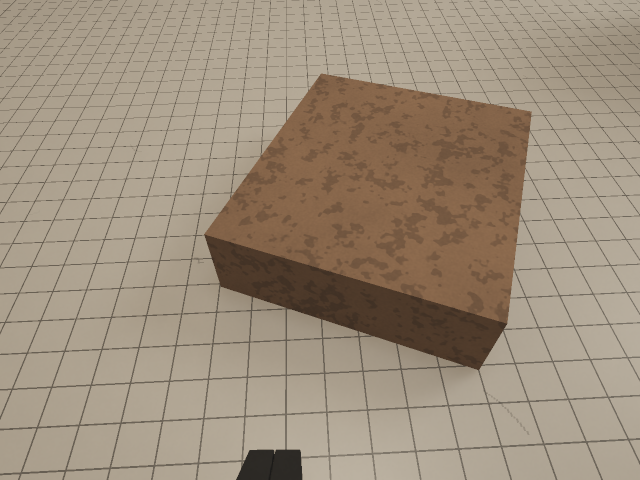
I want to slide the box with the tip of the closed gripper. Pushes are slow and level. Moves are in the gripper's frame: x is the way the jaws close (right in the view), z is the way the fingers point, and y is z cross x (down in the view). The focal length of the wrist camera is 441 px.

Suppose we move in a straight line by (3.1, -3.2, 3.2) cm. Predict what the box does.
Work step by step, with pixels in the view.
The push goes from (275, 471) to (404, 284).
In the view, it goes mostly up.
The center of mass is at (385, 194).
The push's line passes right of the center of mass.
Pushing up, right of the center of mass, turns it counterclockwise.
Answer: It slides, and turns counterclockwise by about 10° (seen from above).
